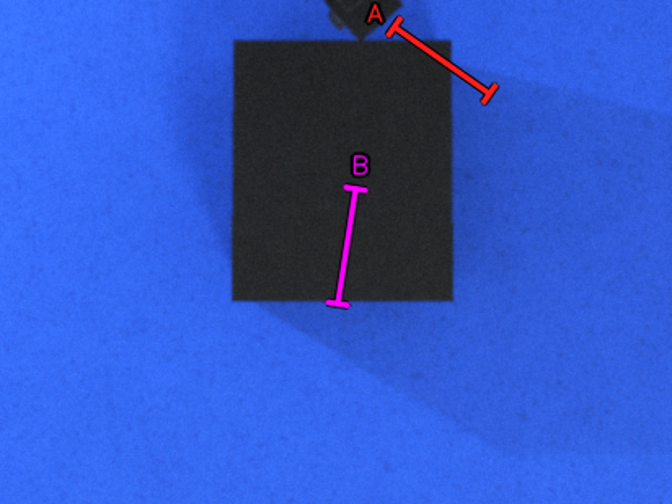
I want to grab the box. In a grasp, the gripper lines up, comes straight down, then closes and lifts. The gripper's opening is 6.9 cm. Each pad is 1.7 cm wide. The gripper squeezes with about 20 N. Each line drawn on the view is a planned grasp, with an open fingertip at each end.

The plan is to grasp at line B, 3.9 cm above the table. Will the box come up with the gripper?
No.
